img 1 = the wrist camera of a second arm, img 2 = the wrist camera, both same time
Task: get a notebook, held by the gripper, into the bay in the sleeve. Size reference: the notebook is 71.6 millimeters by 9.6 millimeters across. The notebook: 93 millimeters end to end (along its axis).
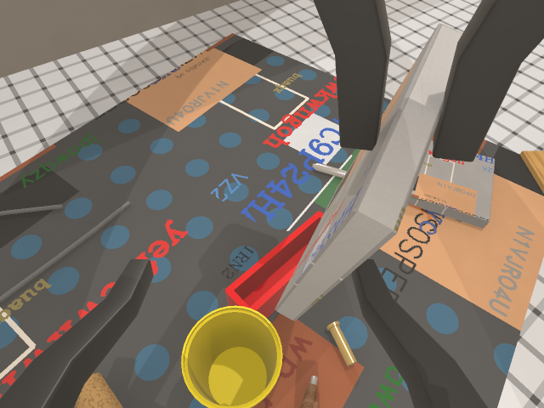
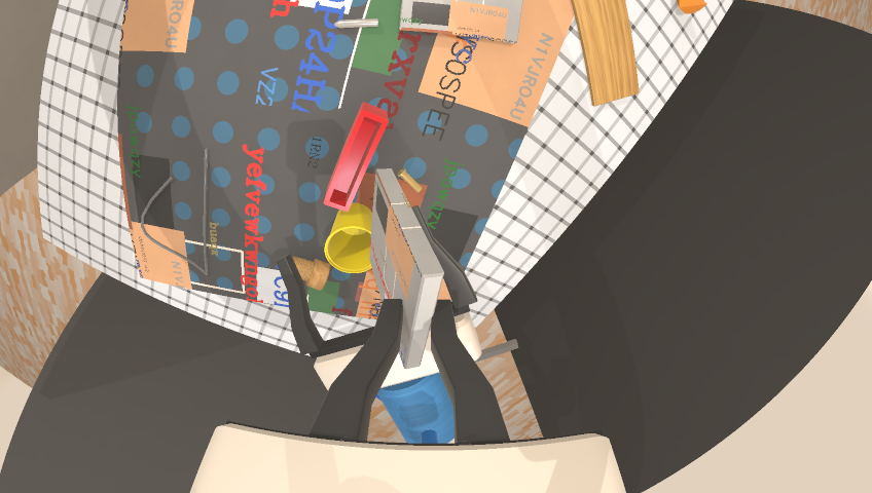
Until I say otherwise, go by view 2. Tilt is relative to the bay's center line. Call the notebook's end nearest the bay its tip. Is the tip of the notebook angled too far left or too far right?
Too far left

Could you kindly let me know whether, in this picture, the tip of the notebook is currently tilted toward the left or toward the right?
The tip is tilted toward the left.

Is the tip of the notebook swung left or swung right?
It's swung left.

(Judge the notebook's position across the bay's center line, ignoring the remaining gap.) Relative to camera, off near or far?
Far

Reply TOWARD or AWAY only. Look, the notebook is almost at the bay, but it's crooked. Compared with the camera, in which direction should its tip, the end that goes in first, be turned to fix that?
AWAY

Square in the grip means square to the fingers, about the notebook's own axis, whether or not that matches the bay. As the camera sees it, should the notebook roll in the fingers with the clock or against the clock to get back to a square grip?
against the clock

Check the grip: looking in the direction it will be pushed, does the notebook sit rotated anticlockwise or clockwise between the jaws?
It sits rotated clockwise between the jaws.

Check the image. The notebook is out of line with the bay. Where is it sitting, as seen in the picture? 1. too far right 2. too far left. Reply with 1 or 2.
1

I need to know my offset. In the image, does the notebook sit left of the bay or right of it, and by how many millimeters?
Right of it, 19.3 mm

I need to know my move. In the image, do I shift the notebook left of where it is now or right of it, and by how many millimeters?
Left of it, 19.3 mm

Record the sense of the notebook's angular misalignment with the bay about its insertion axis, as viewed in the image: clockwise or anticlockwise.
anticlockwise

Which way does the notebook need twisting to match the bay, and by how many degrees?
Clockwise, 19°
